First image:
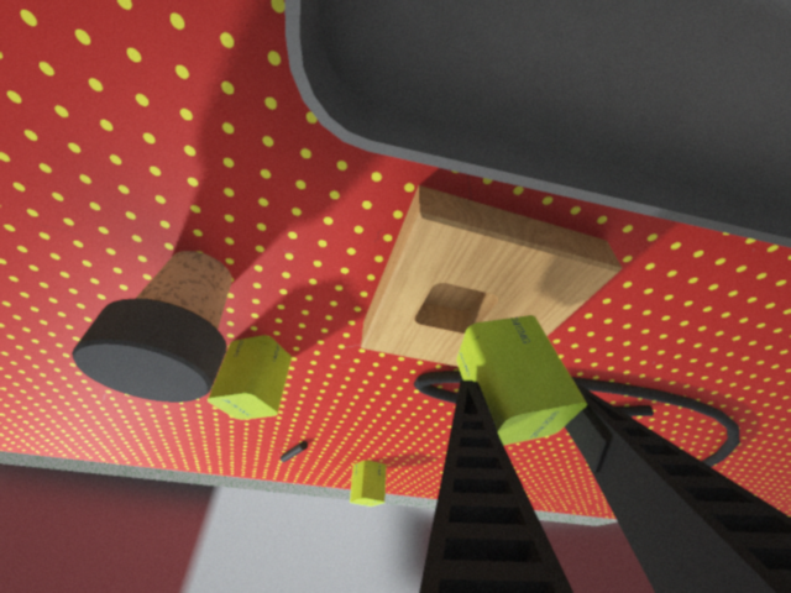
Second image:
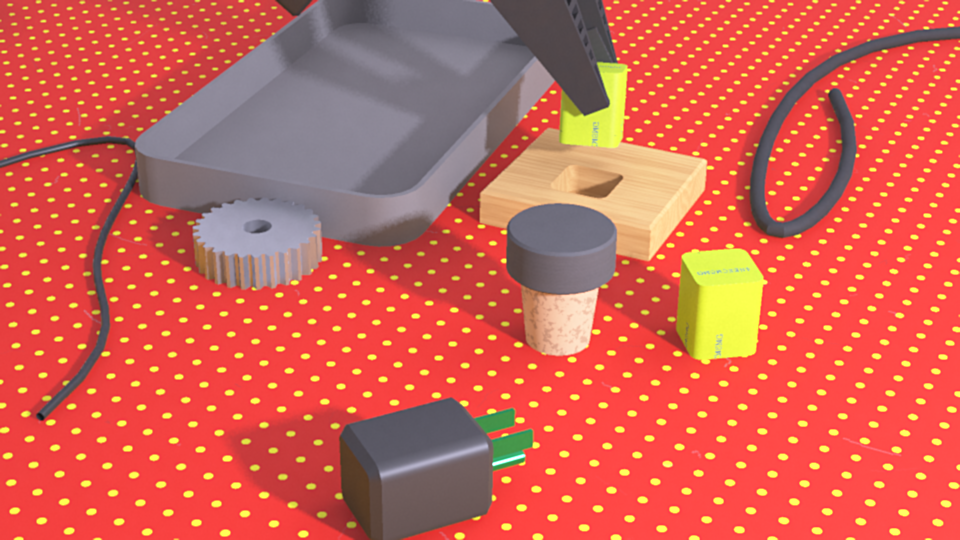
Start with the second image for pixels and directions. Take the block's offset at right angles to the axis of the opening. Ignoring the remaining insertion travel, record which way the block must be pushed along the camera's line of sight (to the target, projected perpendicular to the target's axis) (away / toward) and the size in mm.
Toward, 12.7 mm
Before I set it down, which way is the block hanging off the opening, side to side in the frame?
Right
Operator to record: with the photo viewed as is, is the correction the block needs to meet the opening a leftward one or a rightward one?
Leftward
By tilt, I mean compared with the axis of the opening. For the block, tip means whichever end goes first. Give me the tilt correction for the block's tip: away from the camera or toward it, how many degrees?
Away from the camera, 13°
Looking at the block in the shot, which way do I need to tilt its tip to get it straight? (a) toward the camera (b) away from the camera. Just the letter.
b
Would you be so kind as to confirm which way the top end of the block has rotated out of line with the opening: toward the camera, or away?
Away
